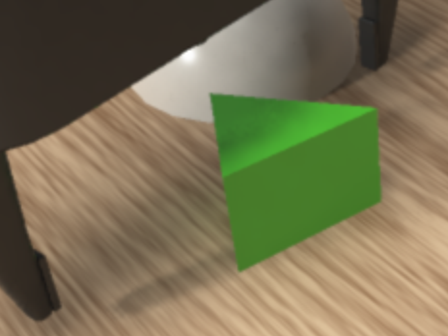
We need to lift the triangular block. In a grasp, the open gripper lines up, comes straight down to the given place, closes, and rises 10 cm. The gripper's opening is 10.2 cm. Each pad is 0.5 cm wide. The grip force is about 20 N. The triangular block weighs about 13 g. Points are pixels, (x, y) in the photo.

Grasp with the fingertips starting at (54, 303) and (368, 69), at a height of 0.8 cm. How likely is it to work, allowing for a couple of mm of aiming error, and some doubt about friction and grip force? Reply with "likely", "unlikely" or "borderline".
borderline
